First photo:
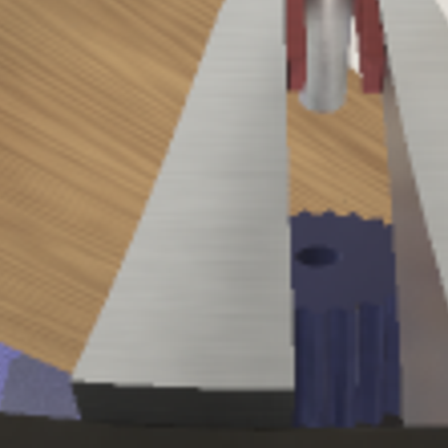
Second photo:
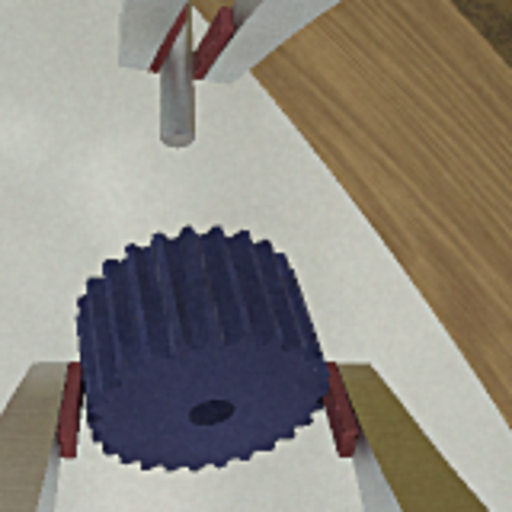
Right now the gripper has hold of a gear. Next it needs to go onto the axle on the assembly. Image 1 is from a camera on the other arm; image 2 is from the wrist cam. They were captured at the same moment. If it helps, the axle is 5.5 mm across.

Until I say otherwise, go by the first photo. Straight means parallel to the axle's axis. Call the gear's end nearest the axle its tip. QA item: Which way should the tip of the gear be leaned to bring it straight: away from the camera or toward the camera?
The tip should be leaned 24.7° toward the camera.

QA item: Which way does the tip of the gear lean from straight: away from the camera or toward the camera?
The tip leans 24.7° away from the camera.

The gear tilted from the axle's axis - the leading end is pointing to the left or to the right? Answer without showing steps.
left

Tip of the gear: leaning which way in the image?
Left

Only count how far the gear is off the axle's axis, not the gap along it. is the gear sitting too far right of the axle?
yes

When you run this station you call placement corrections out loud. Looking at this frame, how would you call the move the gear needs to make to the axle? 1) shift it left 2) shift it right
1

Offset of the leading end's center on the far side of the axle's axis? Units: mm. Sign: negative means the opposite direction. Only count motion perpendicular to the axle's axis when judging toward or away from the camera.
-0.9
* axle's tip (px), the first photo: (321, 99)
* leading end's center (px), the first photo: (317, 256)
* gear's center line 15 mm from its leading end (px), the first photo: (317, 350)
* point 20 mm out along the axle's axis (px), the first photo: (313, 215)
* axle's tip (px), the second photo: (177, 141)
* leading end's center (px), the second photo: (187, 306)
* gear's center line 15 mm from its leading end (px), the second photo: (207, 393)
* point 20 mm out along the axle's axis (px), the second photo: (179, 260)
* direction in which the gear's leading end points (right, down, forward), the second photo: [-0.14, -0.81, 0.57]
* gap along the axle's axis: 27.2 mm
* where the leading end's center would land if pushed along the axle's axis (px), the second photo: (185, 139)
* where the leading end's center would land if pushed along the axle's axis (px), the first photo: (329, 105)
